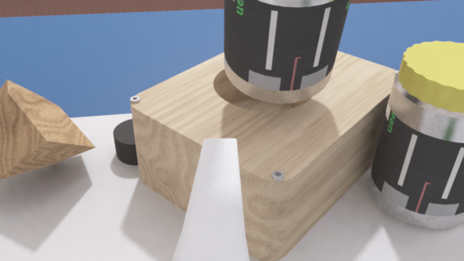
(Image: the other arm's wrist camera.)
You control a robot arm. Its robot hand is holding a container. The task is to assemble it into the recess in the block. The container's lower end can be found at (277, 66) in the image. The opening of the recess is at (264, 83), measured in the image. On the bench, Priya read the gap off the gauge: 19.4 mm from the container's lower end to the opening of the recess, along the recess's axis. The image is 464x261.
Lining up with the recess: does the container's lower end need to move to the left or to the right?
left

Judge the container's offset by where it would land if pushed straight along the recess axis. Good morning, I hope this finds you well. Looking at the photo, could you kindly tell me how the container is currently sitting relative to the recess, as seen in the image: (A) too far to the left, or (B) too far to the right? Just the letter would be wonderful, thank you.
B

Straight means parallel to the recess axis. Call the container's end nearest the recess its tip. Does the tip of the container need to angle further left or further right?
Further right

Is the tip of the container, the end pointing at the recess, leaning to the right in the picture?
No

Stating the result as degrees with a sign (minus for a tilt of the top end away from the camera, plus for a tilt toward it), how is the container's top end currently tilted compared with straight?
+17°

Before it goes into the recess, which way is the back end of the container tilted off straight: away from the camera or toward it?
The back end is tilted 17° toward the camera.

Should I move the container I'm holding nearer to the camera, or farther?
I should move it farther.

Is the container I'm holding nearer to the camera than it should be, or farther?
It's nearer than it should be.
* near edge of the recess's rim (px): (261, 110)
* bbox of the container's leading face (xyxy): [227, 33, 327, 103]
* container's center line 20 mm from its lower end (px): (281, 37)
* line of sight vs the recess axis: 61°
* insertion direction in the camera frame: [-0.02, 0.82, 0.57]
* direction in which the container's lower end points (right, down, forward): [-0.02, 0.62, 0.78]
